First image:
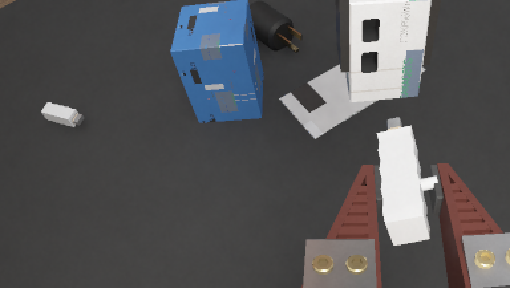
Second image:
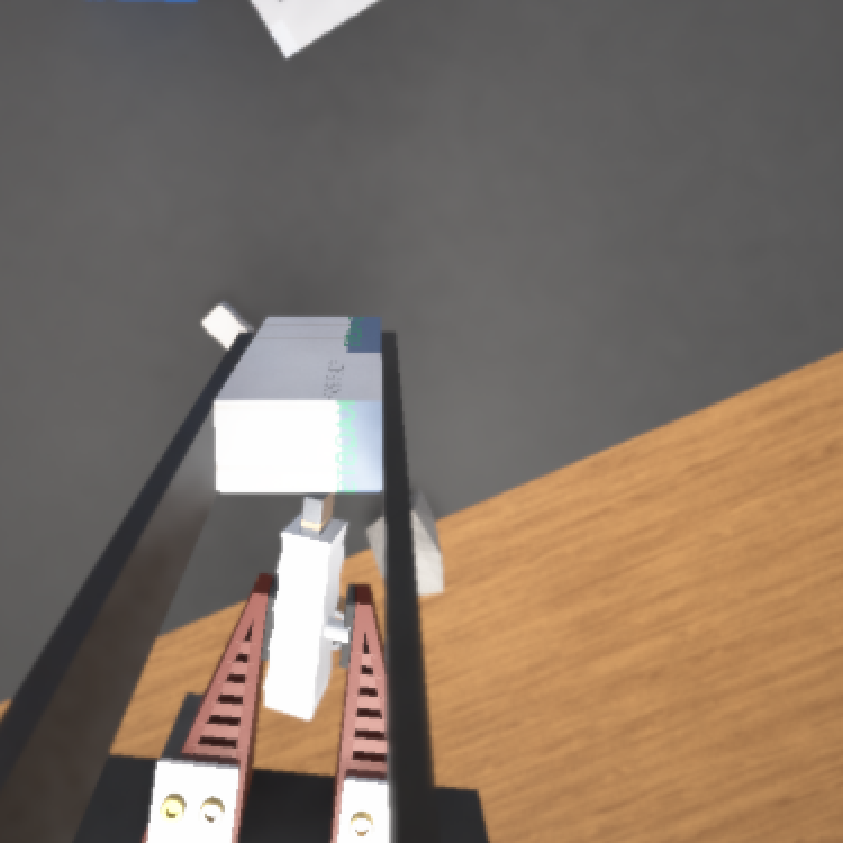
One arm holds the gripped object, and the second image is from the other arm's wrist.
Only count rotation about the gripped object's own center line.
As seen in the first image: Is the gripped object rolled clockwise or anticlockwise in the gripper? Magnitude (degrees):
anticlockwise, 16°
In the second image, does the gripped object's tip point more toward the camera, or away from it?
toward
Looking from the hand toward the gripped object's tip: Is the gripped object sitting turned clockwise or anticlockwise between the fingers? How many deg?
anticlockwise, 16°
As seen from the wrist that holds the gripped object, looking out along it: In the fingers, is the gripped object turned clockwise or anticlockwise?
anticlockwise
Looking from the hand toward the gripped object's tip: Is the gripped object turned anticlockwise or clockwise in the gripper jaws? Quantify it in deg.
anticlockwise, 16°
